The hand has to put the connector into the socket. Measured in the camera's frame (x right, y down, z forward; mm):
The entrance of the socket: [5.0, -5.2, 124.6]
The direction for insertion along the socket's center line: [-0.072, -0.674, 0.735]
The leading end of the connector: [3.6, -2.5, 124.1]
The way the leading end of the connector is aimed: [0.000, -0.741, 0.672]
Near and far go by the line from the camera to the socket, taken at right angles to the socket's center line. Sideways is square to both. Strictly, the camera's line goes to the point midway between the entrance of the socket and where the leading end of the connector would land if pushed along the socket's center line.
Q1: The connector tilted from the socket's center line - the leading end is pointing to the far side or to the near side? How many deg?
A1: near side, 5°
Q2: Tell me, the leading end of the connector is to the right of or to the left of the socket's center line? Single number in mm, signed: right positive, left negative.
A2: -1.9
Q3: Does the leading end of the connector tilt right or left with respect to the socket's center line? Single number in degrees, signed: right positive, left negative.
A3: 5
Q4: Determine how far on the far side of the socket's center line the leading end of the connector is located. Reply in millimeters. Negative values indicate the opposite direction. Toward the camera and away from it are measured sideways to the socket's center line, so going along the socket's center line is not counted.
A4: 1.5
